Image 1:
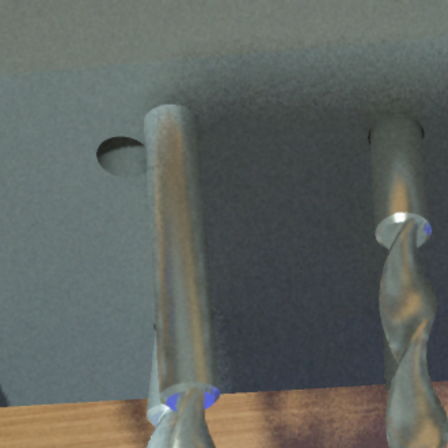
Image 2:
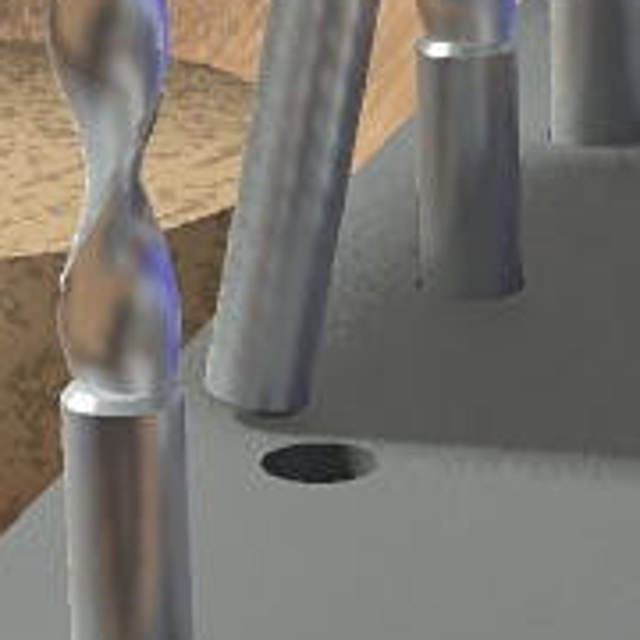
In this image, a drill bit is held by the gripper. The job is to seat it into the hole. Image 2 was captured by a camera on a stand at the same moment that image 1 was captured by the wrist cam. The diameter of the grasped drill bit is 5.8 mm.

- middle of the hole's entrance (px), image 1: [124, 157]
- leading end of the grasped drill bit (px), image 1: [170, 118]
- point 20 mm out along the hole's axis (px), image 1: [105, 290]
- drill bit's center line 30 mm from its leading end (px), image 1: [187, 359]
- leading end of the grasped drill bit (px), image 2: [254, 402]
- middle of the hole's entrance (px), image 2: [319, 462]
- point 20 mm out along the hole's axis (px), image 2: [308, 109]
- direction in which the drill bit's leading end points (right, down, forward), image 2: [-0.10, 0.96, 0.27]
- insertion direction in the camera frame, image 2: [0.10, 0.96, 0.26]
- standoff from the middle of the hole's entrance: 0.6 mm
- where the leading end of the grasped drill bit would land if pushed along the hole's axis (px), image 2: [255, 413]
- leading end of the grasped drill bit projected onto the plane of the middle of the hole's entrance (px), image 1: [170, 114]

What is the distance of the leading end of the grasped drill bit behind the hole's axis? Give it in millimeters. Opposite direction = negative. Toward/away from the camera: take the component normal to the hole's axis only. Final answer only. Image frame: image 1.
-7.3

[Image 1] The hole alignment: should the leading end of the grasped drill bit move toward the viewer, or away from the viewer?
away

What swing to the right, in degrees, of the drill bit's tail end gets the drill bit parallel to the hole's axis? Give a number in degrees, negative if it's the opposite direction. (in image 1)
-8

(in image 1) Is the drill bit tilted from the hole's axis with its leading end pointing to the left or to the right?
left

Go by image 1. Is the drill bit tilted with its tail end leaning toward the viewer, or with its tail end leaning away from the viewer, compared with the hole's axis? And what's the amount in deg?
away, 8°

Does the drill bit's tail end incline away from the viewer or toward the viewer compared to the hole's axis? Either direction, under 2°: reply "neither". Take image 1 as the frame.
away

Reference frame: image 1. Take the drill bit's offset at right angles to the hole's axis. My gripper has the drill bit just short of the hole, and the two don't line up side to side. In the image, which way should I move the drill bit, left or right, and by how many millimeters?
Left, 4.5 mm

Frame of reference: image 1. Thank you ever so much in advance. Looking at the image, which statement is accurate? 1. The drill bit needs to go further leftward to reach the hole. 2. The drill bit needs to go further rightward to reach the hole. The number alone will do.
1
